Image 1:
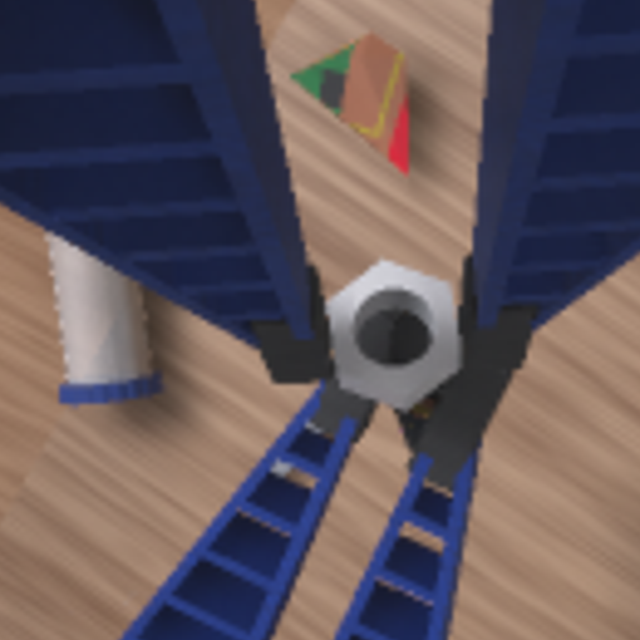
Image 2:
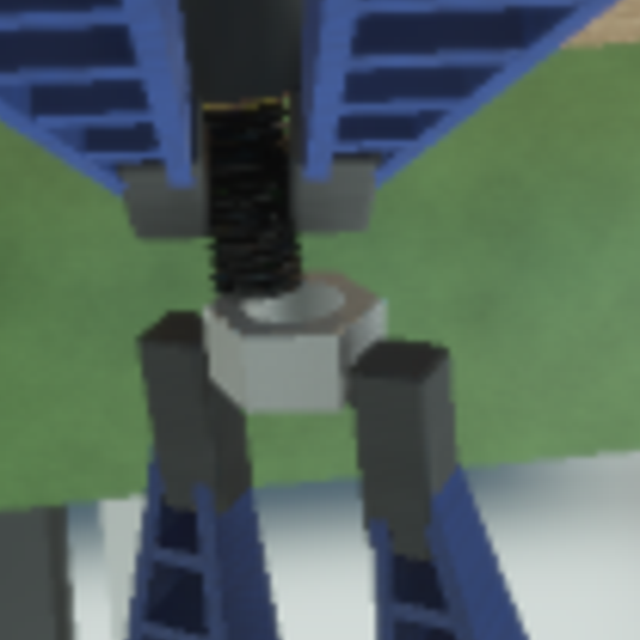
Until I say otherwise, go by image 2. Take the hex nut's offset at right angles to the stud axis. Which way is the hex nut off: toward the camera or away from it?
Toward the camera, 3 mm.
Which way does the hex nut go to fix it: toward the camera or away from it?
Away from the camera, 3 mm.
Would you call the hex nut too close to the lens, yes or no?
Yes
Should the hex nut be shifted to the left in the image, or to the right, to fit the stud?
It should be shifted to the left.
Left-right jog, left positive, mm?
3 mm
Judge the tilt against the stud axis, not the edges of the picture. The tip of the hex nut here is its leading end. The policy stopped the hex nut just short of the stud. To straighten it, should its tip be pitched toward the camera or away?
Its tip should be pitched away from the camera.
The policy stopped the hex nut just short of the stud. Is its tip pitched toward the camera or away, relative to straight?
Its tip is pitched toward the camera.
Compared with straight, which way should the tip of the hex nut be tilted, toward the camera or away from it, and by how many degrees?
Away from the camera, 5.5°
